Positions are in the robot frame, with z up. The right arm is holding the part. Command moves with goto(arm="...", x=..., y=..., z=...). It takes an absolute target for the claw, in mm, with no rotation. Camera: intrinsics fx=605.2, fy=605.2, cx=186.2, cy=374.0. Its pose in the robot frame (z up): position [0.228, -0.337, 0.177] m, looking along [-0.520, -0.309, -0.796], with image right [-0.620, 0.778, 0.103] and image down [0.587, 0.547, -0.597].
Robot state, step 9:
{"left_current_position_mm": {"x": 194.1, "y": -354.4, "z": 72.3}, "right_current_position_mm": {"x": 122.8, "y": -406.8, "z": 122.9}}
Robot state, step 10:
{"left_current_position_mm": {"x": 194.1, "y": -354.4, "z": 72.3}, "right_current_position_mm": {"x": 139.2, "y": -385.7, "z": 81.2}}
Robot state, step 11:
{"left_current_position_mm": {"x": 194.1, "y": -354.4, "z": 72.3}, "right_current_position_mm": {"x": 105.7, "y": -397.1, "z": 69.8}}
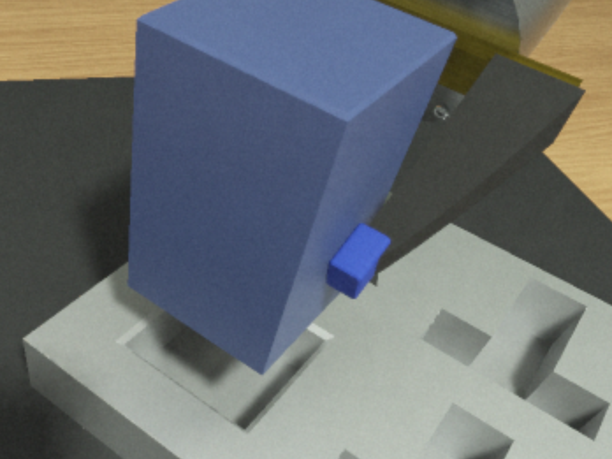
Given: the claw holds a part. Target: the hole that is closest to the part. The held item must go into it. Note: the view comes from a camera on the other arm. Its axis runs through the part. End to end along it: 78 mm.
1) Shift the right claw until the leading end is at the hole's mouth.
goto(arm="right", x=105.8, y=-397.0, z=44.8)

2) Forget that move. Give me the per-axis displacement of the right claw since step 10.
{"x": -33.5, "y": -11.4, "z": -11.4}
